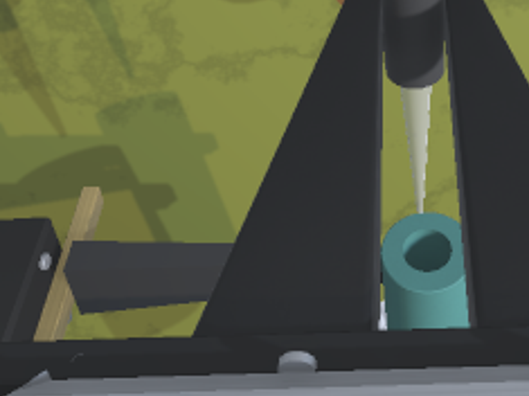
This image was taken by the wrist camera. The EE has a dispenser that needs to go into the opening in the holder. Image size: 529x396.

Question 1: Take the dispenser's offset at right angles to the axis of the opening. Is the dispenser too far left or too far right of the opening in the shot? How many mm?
Left, 1.7 mm
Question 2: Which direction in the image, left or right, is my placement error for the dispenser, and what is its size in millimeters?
Left, 1.7 mm
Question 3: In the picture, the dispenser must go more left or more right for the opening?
More right
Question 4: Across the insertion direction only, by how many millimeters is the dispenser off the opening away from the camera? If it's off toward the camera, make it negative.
+4.7 mm
